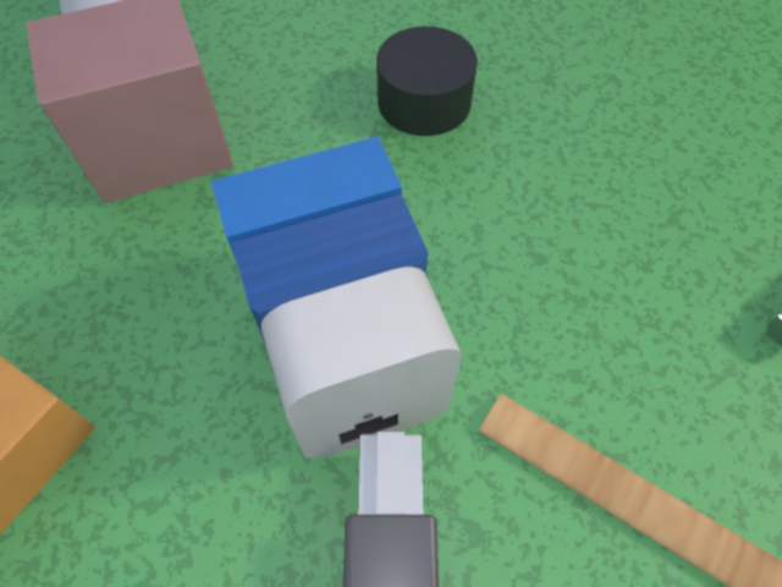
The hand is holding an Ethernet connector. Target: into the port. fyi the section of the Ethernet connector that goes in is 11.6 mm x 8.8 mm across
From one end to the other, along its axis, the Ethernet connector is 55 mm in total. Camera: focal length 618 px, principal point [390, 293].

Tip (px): [390, 439]
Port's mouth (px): [369, 429]
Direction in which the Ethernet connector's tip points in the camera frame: [0.00, -0.87, 0.49]
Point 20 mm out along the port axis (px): [405, 531]
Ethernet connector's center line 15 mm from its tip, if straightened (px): [418, 514]
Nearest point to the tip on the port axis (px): [374, 443]
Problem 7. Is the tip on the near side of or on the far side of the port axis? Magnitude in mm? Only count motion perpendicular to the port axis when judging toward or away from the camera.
1.5 mm to the far side
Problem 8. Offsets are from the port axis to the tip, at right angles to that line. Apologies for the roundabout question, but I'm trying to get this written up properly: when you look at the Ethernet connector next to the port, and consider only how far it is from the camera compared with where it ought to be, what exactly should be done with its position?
Move it closer to the camera
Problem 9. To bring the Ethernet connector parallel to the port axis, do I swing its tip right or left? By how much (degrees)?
20° left
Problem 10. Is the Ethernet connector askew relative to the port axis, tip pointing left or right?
Right
